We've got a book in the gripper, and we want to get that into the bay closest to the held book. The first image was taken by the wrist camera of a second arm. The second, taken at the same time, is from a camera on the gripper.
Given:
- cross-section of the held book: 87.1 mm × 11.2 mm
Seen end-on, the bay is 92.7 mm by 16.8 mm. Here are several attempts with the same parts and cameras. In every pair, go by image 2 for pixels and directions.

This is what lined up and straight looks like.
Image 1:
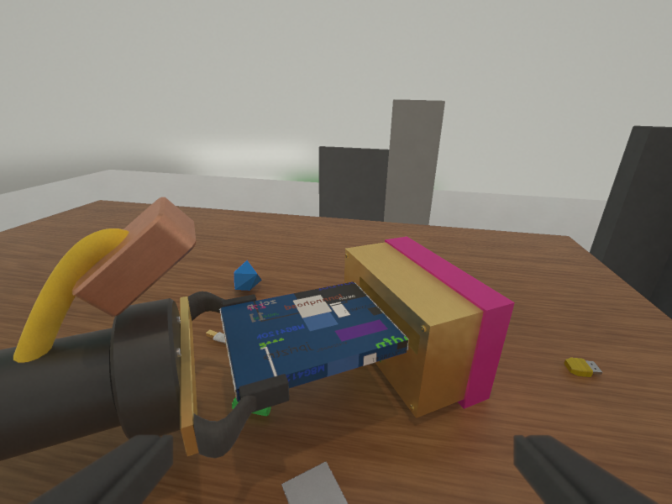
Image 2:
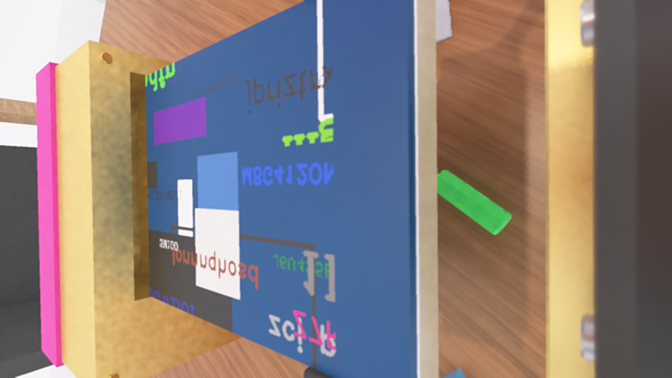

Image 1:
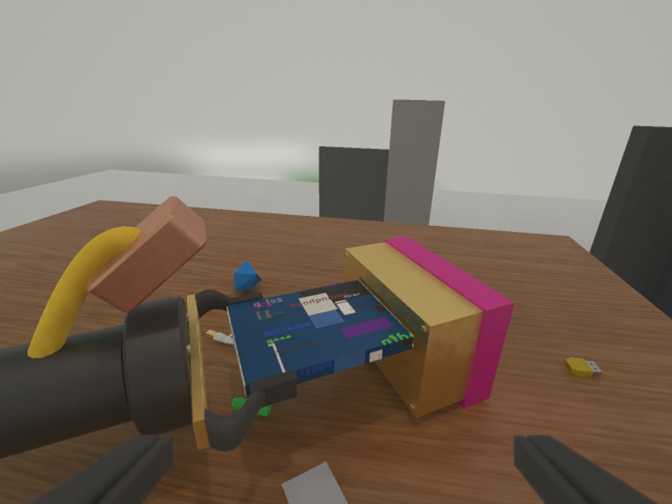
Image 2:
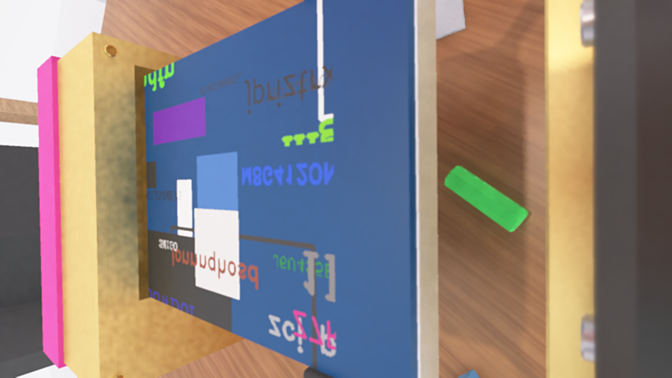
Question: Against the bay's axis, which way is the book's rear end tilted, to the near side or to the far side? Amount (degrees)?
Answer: 0 deg

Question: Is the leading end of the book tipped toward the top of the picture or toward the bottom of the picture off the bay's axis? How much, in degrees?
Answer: 0 deg

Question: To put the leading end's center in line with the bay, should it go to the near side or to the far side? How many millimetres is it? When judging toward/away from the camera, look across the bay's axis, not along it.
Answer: 0.1 mm to the far side

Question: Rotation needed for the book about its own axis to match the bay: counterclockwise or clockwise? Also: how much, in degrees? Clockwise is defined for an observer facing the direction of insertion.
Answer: 0 deg
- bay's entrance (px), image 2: (158, 183)

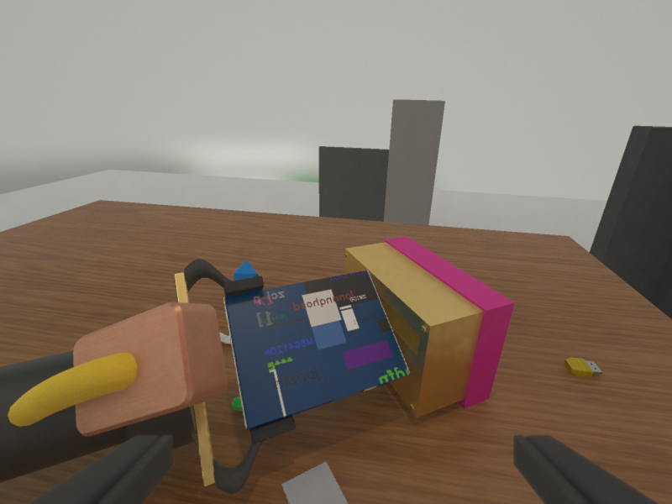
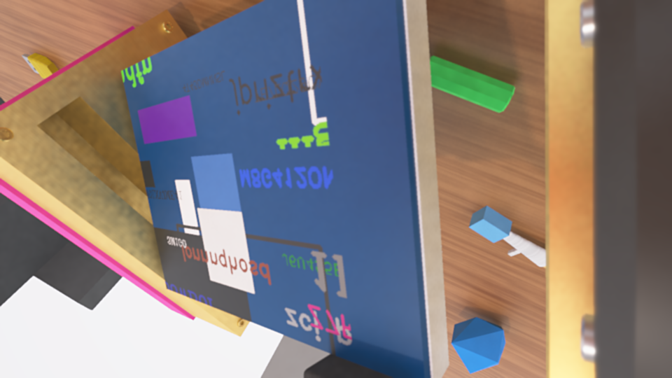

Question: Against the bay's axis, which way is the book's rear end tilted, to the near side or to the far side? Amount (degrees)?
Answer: 0 deg

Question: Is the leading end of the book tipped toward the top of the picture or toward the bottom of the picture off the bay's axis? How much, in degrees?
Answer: 0 deg

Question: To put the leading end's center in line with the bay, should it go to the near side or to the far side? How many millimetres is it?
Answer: 2.2 mm to the far side

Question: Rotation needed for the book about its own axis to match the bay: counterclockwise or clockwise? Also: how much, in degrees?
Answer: 34 deg counterclockwise
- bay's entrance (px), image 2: (158, 201)
